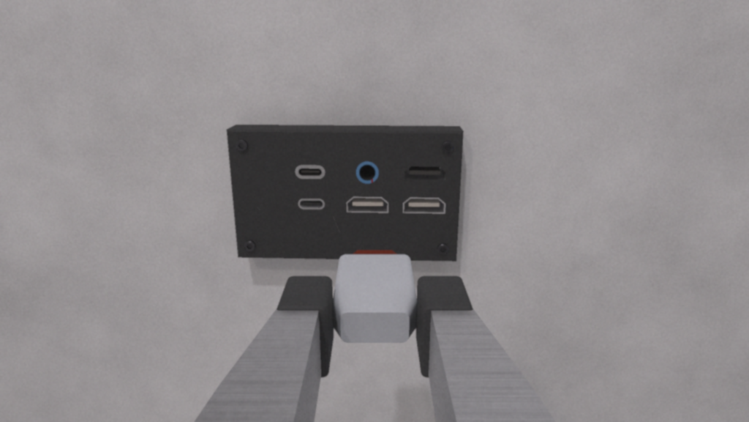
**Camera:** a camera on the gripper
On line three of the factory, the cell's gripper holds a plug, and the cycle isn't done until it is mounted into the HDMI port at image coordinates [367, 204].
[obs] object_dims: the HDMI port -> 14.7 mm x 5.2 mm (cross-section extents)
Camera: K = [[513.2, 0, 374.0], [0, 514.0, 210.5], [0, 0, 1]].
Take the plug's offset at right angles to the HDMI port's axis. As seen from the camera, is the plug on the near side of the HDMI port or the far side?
far
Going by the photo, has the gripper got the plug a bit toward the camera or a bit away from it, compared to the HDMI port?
A bit away from the camera, 1 mm.
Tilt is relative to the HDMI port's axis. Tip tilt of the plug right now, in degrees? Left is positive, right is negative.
+2°
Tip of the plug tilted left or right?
Left
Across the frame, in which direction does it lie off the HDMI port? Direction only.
right
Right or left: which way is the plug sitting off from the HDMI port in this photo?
right
